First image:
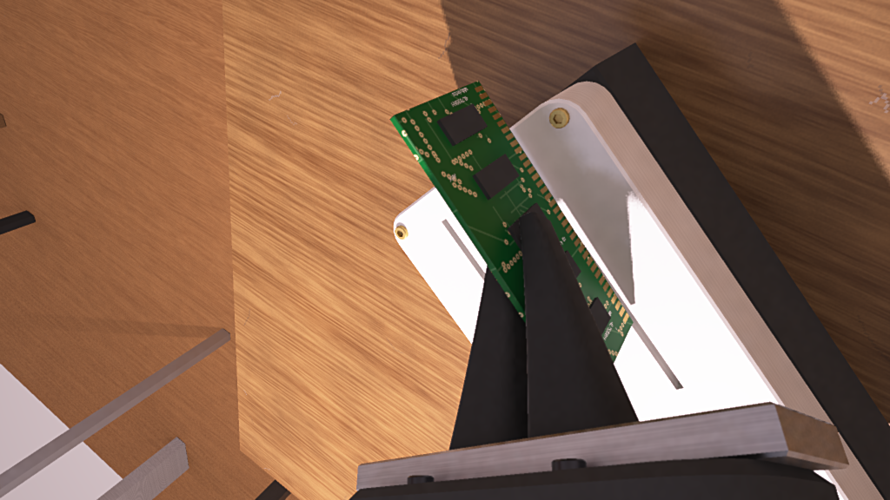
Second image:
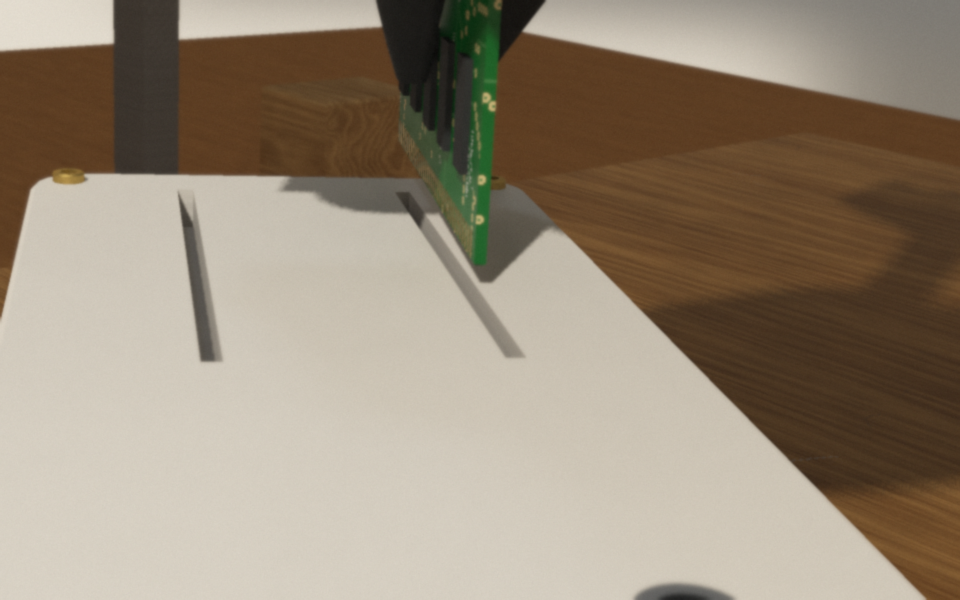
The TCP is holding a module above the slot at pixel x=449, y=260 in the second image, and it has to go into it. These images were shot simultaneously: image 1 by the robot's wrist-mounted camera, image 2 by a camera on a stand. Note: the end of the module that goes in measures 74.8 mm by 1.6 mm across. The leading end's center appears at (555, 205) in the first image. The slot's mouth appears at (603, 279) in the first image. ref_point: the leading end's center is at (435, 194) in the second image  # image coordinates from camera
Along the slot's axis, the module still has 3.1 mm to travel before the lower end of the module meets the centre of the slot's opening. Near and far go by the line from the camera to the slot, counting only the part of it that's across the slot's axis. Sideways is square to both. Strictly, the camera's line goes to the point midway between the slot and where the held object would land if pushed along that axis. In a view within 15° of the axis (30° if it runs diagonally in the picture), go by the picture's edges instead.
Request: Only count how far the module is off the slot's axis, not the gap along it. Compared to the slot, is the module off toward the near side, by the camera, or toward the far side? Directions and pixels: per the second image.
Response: Toward the far side, 24.4 mm.
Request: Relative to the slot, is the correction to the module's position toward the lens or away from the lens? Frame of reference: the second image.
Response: Toward the lens
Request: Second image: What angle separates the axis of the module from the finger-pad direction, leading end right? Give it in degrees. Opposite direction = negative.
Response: 0.9
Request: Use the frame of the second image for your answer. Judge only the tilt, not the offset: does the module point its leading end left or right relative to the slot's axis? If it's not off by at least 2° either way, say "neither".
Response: neither
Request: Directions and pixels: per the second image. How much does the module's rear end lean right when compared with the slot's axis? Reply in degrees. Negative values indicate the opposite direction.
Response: -0.8
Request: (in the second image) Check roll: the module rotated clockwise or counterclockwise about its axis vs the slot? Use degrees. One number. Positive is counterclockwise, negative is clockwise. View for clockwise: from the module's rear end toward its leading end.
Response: -2.3
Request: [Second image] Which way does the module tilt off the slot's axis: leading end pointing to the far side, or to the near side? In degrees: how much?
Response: Near side, 0.1°
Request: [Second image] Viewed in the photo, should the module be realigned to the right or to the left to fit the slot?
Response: Right
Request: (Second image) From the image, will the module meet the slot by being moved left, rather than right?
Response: No
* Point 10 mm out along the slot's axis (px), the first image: (592, 297)
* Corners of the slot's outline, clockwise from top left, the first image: (522, 169), (529, 164), (682, 385), (674, 387)
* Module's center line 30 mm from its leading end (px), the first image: (505, 257)
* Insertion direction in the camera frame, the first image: [0.51, -0.44, 0.74]
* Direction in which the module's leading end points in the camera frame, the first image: [0.52, -0.44, 0.73]
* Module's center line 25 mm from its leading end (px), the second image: (443, 26)
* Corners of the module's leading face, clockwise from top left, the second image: (399, 143), (408, 143), (483, 262), (471, 262)
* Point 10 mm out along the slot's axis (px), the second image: (454, 189)
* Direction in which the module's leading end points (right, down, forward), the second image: [-0.05, 0.95, 0.31]
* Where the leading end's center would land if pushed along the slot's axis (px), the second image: (434, 214)
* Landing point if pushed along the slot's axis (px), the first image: (560, 201)
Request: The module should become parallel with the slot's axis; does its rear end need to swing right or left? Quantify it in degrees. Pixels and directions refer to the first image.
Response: Right, 0.5°
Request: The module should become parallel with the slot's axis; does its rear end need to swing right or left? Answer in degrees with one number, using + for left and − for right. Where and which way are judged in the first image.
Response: -0.5
